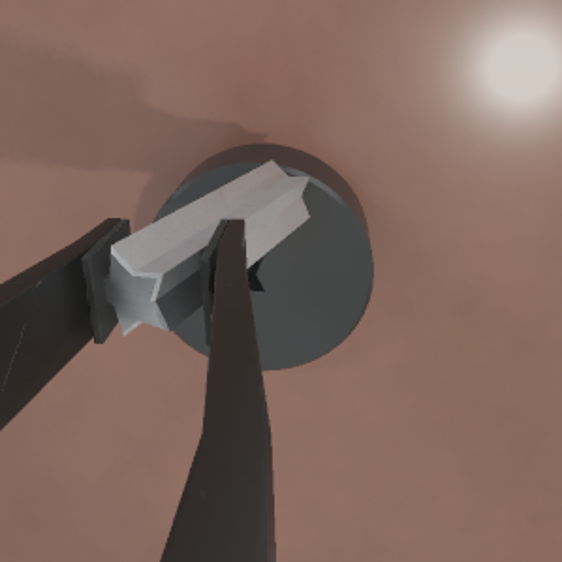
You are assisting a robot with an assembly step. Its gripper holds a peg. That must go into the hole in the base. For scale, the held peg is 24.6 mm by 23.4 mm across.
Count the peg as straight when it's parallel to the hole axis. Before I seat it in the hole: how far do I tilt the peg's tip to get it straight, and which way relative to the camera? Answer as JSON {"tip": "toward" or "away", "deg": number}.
{"tip": "away", "deg": 6.6}
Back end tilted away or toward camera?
away
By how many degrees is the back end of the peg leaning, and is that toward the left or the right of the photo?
20.0°, toward the left.
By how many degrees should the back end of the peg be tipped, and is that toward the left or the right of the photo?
20.0°, toward the right.
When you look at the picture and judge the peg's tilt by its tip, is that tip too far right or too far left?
The tip is too far right.
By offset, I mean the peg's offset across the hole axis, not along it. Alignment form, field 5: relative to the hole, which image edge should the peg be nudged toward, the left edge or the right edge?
Left edge
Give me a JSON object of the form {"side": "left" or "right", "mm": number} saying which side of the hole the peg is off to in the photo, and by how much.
{"side": "right", "mm": 8}
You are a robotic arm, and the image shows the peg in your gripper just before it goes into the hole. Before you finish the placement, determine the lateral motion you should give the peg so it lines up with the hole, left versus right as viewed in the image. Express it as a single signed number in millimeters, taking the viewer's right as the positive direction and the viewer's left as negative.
-8 mm
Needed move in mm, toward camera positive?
-44 mm
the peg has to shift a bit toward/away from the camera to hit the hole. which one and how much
away, 44 mm
